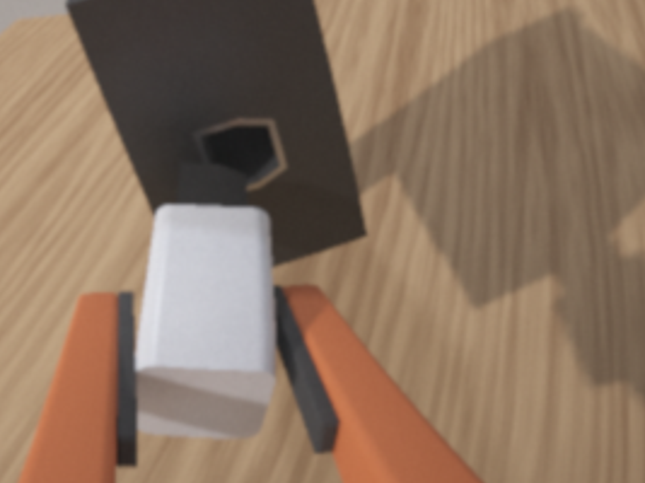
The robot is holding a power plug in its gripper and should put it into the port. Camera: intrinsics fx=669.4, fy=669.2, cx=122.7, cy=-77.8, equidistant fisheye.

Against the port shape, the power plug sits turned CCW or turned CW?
CW
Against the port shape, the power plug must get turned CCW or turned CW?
CCW
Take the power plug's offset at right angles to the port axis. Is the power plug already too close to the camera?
No
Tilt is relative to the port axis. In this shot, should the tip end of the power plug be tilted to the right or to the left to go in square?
It should be tilted to the left.
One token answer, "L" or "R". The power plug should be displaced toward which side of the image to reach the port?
R
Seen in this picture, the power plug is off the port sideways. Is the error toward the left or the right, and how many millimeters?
Toward the left, 7 mm
